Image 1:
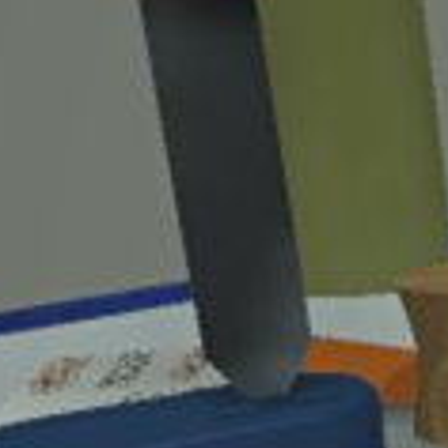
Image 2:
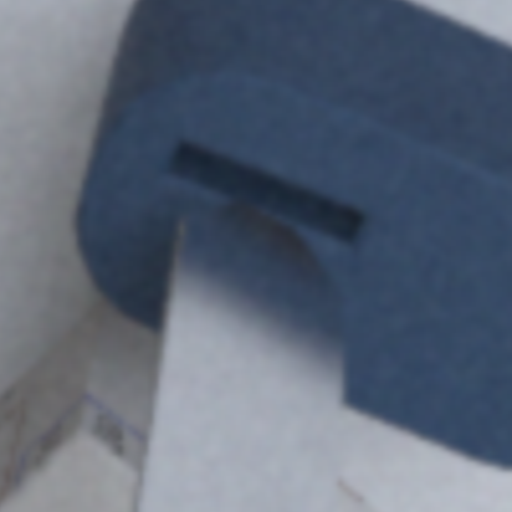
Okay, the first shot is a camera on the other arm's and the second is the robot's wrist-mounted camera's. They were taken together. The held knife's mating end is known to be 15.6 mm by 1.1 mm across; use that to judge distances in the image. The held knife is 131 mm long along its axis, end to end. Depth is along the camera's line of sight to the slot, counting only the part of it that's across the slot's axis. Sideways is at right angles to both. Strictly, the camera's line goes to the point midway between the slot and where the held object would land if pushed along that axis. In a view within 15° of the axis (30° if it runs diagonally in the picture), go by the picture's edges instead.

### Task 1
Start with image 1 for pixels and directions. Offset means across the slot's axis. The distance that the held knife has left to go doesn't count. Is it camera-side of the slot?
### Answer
No.
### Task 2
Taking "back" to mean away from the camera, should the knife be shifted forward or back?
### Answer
forward
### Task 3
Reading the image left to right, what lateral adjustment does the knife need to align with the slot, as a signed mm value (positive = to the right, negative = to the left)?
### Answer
+1 mm
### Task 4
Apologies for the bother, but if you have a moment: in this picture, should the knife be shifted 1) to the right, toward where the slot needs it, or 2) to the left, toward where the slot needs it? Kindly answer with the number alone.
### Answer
1
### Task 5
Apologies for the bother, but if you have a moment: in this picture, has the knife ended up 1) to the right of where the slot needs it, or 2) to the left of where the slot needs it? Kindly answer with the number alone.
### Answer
2
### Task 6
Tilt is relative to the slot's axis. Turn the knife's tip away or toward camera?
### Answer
away
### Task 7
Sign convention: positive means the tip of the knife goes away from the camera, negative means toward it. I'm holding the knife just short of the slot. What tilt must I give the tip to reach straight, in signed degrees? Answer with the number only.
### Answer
2.9
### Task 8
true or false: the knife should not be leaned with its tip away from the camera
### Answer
false
